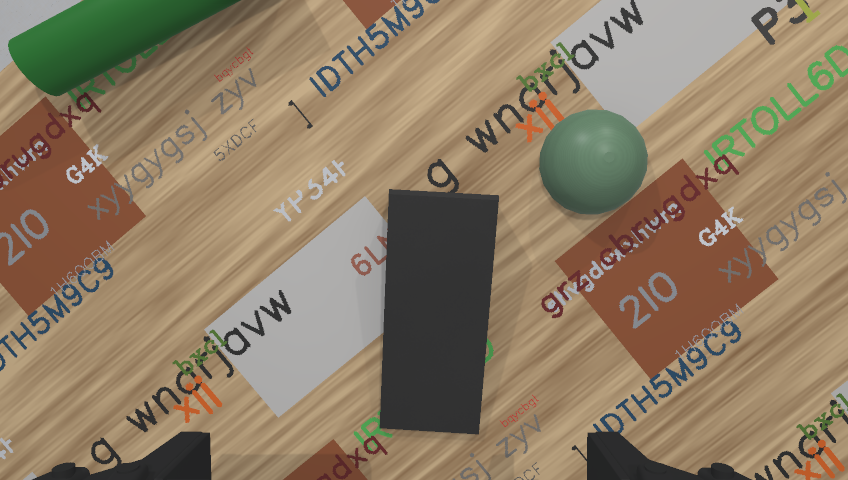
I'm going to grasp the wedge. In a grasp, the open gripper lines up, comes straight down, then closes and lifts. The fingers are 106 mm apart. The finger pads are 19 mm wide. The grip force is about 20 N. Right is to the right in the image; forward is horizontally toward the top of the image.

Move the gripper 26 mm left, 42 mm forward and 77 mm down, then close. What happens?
A finger hits the wedge on the way in.

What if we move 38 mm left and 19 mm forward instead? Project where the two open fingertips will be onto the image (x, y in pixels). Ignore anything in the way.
(77, 399) and (451, 398)

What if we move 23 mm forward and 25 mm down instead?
(242, 359) and (564, 358)

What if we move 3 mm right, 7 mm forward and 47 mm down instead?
(272, 385) and (556, 384)

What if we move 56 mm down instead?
(273, 394) and (542, 394)

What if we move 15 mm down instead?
(231, 442) and (572, 442)

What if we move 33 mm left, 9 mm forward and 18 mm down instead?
(132, 409) and (463, 408)

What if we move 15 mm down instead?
(232, 441) and (571, 441)
